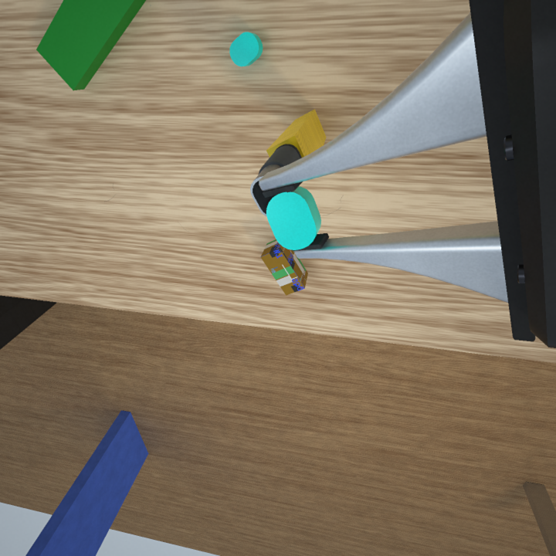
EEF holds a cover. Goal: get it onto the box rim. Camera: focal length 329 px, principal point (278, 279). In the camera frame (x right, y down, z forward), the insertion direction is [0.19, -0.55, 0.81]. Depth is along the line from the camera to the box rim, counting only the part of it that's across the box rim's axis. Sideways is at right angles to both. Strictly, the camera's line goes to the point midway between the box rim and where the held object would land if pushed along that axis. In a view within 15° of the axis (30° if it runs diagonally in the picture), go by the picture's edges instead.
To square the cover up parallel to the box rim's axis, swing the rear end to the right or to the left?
right
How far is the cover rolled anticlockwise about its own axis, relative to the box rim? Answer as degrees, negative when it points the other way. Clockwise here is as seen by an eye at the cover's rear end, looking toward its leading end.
-2.1
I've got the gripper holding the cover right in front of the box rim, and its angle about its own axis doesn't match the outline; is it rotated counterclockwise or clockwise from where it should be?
It's rotated 2.1° clockwise from where it should be.
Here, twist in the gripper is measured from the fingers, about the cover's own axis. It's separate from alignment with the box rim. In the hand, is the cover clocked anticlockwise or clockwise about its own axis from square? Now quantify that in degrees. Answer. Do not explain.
0.1 degrees anticlockwise
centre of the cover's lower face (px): (298, 213)
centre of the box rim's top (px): (268, 197)
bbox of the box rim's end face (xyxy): [250, 176, 286, 218]
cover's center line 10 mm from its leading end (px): (293, 219)
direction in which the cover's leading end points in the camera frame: [0.27, -0.41, 0.87]
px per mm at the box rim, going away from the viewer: 2.2
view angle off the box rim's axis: 23.6 degrees
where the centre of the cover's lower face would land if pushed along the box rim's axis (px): (299, 211)
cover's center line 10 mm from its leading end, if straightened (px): (295, 223)
